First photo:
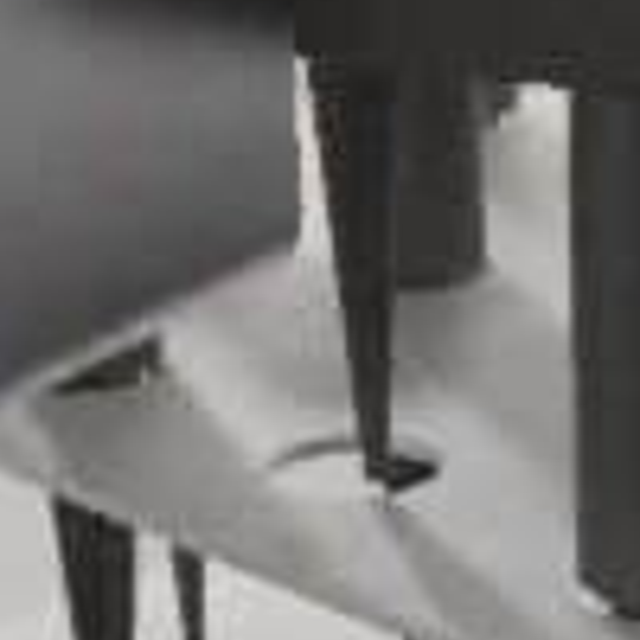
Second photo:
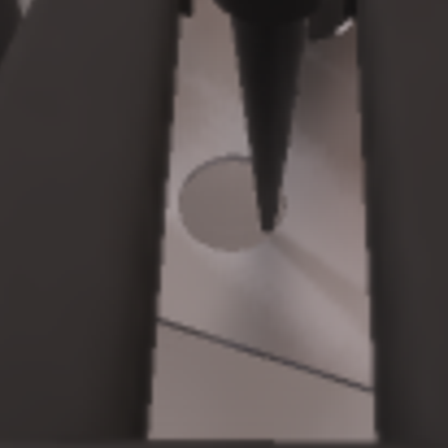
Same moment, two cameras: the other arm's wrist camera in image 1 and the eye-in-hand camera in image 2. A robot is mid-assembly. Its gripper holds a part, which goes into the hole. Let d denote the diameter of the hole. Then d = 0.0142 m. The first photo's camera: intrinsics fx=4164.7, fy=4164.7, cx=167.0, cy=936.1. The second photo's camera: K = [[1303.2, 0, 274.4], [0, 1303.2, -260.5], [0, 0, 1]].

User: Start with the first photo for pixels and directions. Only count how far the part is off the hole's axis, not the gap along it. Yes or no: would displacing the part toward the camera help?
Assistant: No
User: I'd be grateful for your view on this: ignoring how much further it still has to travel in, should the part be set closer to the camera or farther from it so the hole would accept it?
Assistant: farther
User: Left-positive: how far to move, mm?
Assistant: 2 mm
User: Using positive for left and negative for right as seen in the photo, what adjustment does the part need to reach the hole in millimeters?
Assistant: +2 mm
